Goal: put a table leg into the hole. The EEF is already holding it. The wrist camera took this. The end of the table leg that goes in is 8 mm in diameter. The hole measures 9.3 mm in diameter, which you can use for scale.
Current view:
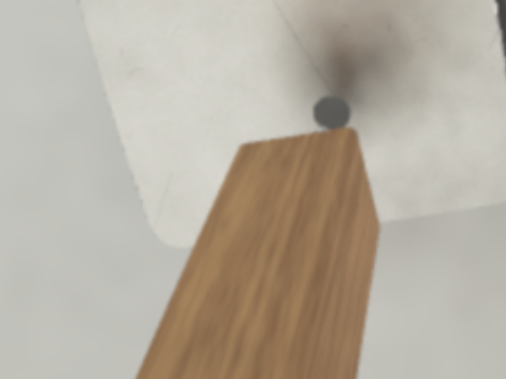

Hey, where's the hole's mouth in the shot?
x=331, y=113
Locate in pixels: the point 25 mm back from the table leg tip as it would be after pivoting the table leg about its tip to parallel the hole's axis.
x=308, y=194
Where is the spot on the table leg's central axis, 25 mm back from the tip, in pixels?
x=308, y=194
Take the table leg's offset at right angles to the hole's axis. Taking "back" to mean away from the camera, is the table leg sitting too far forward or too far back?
too far back
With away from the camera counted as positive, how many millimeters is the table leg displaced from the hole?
3 mm
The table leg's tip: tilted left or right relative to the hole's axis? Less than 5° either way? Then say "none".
none
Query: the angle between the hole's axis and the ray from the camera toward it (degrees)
24°
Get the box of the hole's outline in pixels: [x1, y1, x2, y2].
[312, 95, 350, 131]
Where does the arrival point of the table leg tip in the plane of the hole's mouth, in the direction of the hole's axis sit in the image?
x=329, y=125
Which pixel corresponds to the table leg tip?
x=323, y=143
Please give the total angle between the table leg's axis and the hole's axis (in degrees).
0°
